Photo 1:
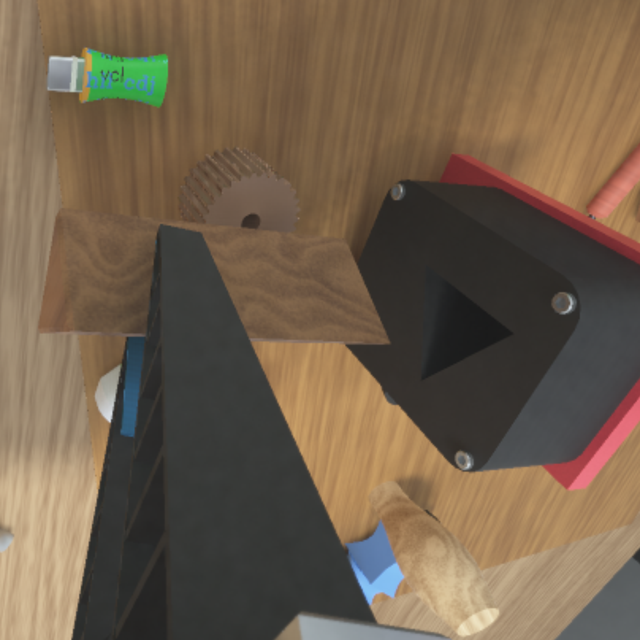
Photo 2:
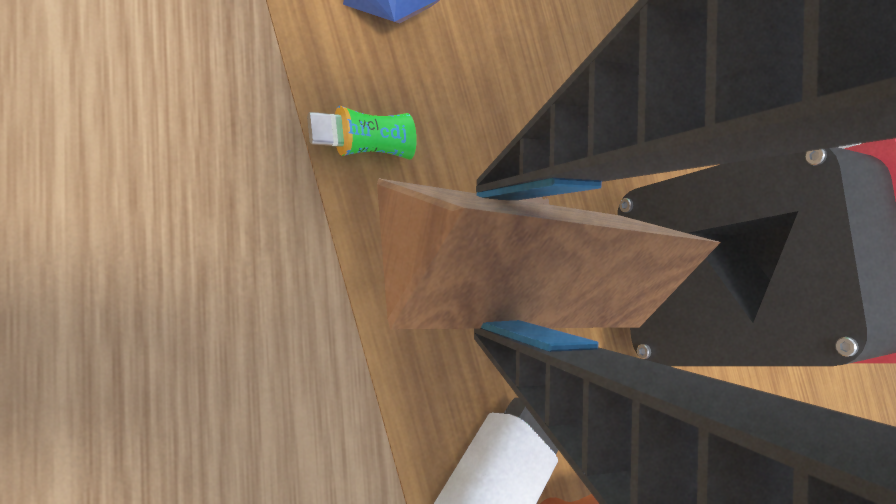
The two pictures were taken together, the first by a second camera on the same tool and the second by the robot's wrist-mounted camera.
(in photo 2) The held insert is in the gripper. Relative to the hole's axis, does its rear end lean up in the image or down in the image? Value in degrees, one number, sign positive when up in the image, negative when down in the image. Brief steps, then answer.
Tip at (659, 261)
50 mm back along its center line: (539, 250)
If it were straight, that would be at (540, 262)
The difference has a component of 11.4 px up in the image
At about 3.88 px/mm, that's 11.4 / 3.88 = 2.9 mm
Its rear end leans asin(2.9 / 50) = 3° that way, so its tip points down in the image
Answer: 3

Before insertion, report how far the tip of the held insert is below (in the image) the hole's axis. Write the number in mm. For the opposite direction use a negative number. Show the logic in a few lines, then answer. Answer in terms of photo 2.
Tip at (659, 261), hole at (743, 255)
Gap along the axis ≈ 30.0 mm
Pushed straight in, it lands at (714, 261)
Its miss has a component of 5.8 px down in the image
Scale that way ≈ 3.06 px/mm
Offset = 5.8 / 3.06 = 1.9 mm
Answer: 1.9

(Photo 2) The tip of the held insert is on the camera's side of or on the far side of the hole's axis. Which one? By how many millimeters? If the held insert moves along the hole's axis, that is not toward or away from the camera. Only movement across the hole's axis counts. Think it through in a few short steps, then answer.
Photo 2: tip at (659, 261), hole at (743, 255)
Photo 1: tip at (348, 308), hole at (450, 326)
Let g be the gap along the axis, d the offset away from photo 2's camera, and s the offset downward in photo 2
s ≈ 1.9 mm
In photo 2 it looks 23.1 mm out along the axis: 0.48 g + 0.88 d - 0.01 s = 23.1
In photo 1 it looks 27.1 mm out along the axis: 0.7 g + 0.51 d + 0.49 s = 27.1
Solving: g = 30.3 mm, d = 9.8 mm
Answer: 9.8 mm to the far side

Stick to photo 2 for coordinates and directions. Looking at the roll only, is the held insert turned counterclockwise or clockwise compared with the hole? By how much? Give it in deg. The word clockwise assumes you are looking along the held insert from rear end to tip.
23 degrees clockwise
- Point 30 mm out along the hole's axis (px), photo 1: (368, 326)
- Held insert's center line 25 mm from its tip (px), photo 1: (277, 304)
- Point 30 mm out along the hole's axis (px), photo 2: (688, 255)
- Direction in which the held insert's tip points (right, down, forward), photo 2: [0.81, 0.07, 0.58]
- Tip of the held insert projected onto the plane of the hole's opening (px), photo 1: (428, 308)

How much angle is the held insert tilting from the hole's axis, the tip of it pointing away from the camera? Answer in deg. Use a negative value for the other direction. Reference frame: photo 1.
2
